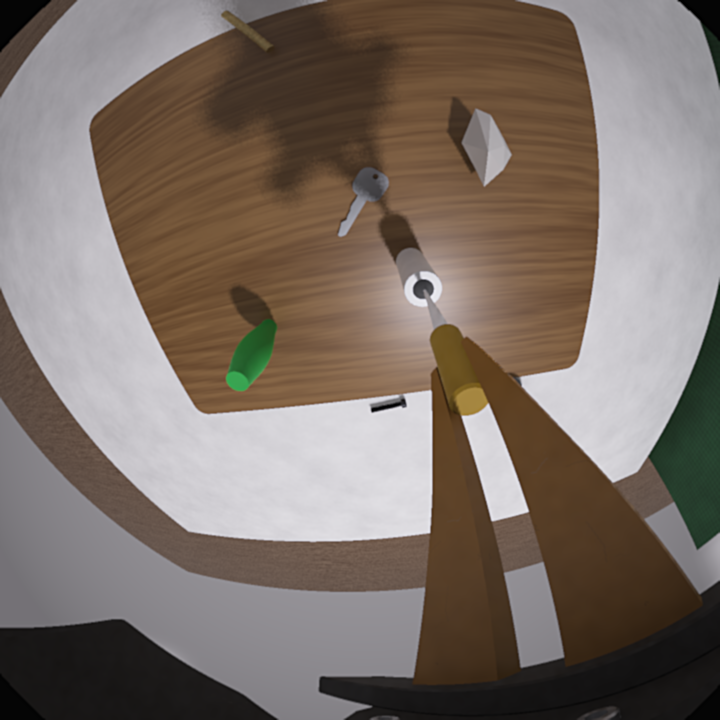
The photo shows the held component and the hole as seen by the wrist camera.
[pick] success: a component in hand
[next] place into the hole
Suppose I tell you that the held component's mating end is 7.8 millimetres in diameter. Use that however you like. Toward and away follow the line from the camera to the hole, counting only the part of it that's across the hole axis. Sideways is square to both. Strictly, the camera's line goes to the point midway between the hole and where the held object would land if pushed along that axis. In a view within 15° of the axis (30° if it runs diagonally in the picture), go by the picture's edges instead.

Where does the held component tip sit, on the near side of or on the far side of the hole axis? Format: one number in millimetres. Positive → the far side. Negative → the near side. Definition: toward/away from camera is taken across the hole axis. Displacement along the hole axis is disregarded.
0
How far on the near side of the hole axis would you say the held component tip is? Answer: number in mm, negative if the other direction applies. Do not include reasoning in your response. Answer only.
0
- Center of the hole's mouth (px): [423, 289]
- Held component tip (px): [424, 290]
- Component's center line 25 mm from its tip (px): [433, 309]
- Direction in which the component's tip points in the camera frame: [0.02, -0.57, 0.82]
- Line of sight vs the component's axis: 22.7 deg
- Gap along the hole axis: 3 mm
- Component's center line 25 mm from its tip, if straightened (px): [433, 308]
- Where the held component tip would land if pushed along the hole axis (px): [423, 288]
